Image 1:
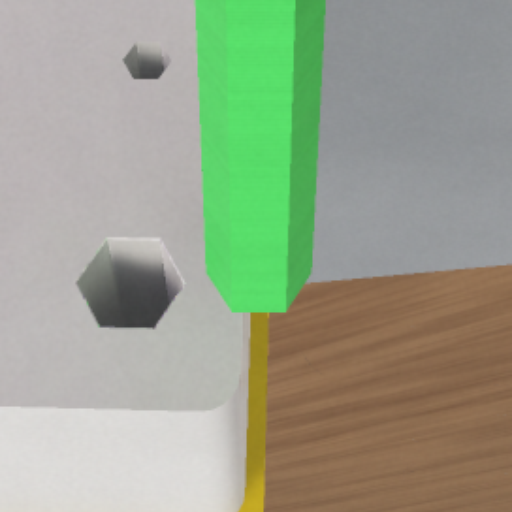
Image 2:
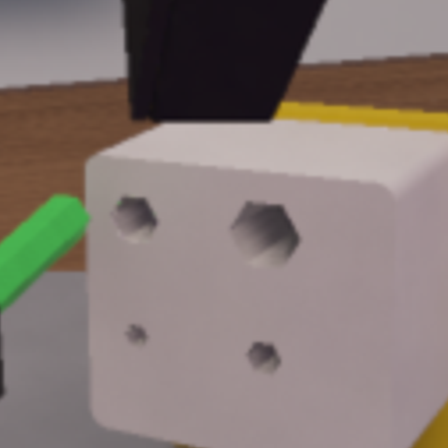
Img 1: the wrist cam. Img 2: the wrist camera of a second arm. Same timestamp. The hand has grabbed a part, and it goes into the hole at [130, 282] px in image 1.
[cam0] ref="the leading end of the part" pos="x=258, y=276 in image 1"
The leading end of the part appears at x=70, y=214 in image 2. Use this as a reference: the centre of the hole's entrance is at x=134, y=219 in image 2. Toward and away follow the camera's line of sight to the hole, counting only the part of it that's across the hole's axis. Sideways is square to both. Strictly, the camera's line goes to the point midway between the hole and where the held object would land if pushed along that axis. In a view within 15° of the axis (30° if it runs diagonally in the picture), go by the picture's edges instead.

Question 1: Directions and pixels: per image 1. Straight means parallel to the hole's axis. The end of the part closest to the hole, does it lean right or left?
It leans left.
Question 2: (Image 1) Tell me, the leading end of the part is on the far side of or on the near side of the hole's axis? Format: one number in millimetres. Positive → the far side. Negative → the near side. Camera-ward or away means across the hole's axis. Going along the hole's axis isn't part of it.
-2.6
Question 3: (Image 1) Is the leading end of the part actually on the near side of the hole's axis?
Yes
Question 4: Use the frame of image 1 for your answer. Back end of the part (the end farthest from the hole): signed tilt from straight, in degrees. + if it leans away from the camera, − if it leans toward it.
12°
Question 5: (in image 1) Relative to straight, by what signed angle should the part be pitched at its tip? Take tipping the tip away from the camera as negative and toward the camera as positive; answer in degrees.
-12°
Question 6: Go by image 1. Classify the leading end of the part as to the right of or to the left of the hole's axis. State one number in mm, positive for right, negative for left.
+13.6
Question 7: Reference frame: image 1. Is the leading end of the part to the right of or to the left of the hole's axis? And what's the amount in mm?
Right, 13.6 mm
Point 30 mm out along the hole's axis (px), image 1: x=104, y=157
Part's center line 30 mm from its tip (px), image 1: x=259, y=89
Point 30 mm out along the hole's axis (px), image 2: x=66, y=256
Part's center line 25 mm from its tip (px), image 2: x=13, y=266
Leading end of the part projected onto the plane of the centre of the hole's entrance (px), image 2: x=79, y=209
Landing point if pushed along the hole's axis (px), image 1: x=258, y=290
